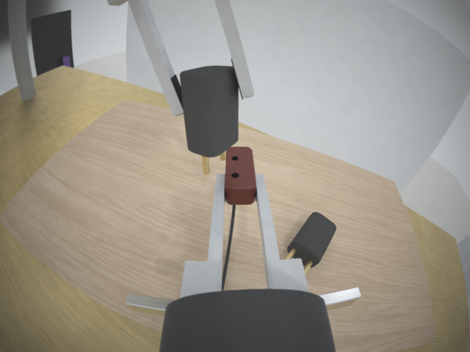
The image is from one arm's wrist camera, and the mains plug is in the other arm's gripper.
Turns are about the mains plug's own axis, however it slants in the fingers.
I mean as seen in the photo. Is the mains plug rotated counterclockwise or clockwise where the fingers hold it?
clockwise
